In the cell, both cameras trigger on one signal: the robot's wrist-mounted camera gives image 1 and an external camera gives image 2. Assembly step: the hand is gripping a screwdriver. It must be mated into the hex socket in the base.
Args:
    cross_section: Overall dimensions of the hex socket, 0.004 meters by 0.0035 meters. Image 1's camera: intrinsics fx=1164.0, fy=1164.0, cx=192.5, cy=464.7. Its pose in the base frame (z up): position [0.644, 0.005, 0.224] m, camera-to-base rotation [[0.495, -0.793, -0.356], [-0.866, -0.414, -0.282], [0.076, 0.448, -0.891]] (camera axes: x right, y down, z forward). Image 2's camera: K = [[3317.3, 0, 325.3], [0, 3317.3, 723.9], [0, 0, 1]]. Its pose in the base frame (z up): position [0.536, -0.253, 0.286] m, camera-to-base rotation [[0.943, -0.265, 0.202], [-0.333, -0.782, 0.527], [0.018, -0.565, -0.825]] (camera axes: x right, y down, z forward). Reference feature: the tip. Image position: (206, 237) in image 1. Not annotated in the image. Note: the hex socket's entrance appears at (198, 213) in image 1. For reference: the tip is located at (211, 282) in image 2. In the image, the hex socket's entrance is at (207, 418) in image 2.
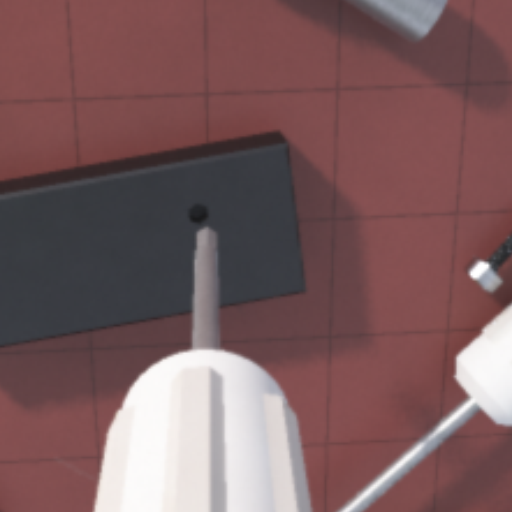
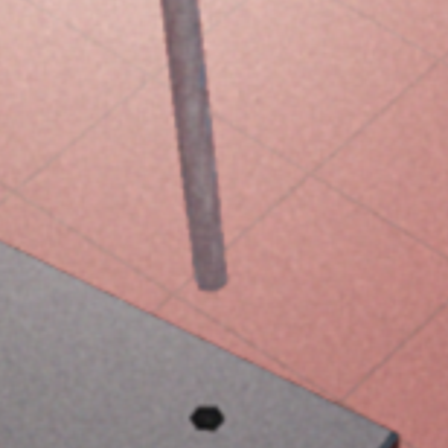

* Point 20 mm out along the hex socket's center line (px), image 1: (207, 244)
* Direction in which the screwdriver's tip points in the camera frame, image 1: [0.01, -0.46, 0.89]
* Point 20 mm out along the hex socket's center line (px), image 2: (205, 292)
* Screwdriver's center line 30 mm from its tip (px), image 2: (185, 56)
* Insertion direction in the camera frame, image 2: [-0.02, 0.56, 0.83]
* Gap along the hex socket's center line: 20.2 mm
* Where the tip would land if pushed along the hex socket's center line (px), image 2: (213, 410)
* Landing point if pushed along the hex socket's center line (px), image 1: (197, 207)

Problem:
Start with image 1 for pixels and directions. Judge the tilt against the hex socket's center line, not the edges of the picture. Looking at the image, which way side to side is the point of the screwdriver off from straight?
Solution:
Right

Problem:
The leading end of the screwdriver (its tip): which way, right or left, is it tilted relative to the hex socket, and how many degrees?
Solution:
Right, 5°

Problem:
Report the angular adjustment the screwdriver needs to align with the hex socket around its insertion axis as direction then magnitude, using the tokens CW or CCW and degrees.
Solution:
CCW 11

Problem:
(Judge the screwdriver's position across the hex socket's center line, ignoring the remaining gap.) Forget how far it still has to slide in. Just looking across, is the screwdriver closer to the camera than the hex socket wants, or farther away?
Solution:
closer

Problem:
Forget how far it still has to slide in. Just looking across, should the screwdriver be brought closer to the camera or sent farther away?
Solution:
farther away
